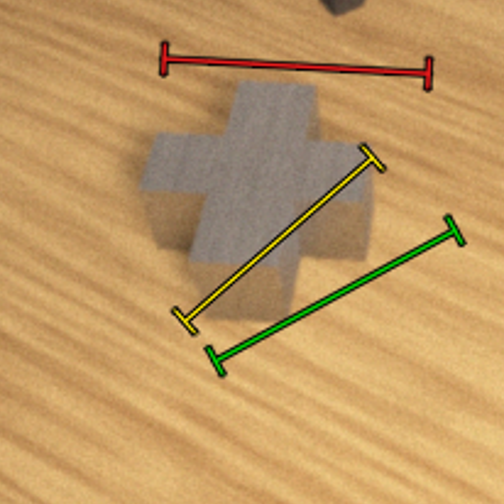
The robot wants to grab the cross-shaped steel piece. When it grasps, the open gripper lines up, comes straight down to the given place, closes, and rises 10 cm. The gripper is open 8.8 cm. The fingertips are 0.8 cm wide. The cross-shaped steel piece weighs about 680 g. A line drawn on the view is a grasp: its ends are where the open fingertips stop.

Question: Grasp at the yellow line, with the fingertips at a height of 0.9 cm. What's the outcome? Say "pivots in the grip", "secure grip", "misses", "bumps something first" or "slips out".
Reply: secure grip
